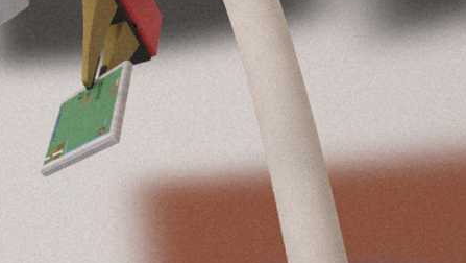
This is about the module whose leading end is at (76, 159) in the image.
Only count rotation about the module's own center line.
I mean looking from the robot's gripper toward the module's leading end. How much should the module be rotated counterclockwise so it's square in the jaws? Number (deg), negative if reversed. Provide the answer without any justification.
19
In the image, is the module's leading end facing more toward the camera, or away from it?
toward
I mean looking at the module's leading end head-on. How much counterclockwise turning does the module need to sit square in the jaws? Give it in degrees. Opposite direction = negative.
-19
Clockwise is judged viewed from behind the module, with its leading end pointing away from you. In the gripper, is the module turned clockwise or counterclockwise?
clockwise
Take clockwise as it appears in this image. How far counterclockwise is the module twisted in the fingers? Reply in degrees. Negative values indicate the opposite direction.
19
